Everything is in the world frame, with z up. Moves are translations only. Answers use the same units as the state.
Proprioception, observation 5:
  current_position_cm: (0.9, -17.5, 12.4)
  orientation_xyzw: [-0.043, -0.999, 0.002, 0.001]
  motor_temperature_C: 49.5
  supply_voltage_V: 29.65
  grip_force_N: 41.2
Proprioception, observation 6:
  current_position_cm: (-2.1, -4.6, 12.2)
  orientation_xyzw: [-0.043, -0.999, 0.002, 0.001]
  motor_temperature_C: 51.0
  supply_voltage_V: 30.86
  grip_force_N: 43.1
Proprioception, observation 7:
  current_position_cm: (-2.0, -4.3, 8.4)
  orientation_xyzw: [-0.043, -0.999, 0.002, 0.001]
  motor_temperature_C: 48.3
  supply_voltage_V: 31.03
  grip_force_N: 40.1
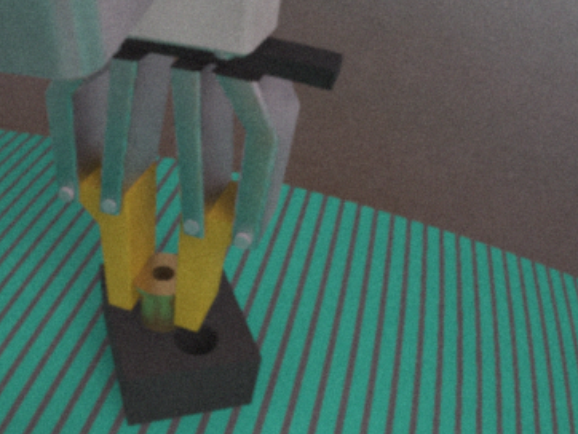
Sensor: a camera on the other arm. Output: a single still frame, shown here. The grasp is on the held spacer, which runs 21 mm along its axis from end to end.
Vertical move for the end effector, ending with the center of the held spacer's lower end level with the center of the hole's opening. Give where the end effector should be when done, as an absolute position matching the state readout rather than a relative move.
(-2.0, -4.3, 7.7)
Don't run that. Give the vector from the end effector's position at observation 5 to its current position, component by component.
(-2.9, 13.2, -4.0)
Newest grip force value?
40.1 N
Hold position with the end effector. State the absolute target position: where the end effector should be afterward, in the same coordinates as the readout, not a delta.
(-2.0, -4.3, 8.4)
